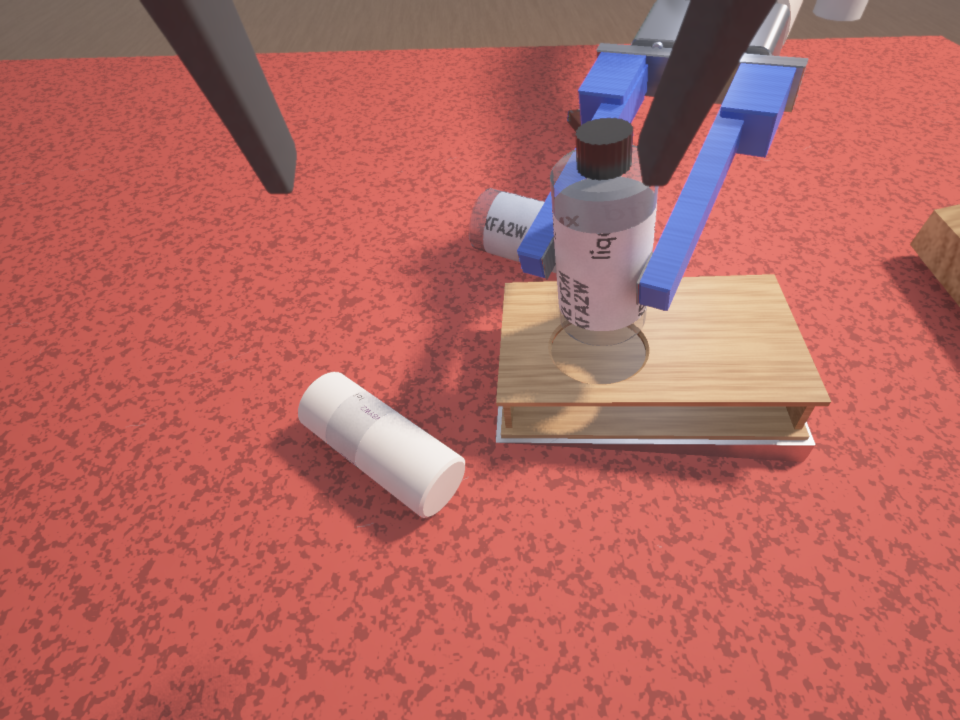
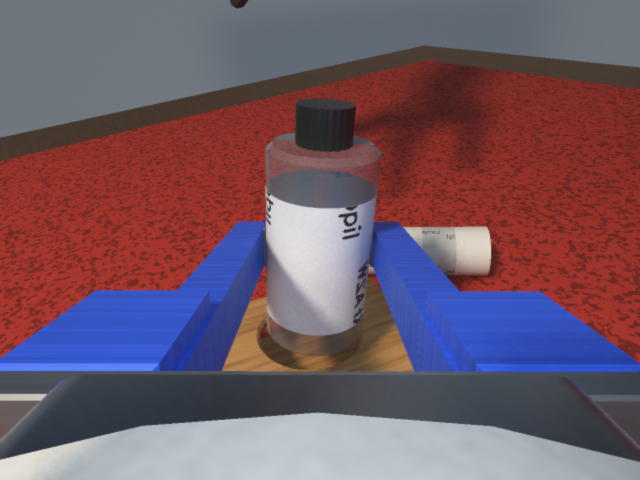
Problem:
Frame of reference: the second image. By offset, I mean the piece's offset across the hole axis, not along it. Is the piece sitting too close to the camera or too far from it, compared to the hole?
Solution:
Too close

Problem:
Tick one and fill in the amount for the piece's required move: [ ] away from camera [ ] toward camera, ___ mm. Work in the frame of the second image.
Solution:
Away from camera, 8.2 mm

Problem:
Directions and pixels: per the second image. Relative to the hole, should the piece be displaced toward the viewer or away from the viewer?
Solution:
Away from the viewer

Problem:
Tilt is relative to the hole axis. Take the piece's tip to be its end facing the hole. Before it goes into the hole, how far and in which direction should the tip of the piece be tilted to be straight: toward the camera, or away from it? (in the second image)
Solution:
1.7° away from the camera

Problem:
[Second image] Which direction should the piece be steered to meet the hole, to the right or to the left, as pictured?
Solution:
It should be steered to the left.

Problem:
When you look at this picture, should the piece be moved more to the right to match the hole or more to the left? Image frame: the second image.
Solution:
left

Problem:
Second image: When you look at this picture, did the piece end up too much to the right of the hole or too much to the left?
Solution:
right

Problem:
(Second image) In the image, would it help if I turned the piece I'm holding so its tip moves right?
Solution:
Yes
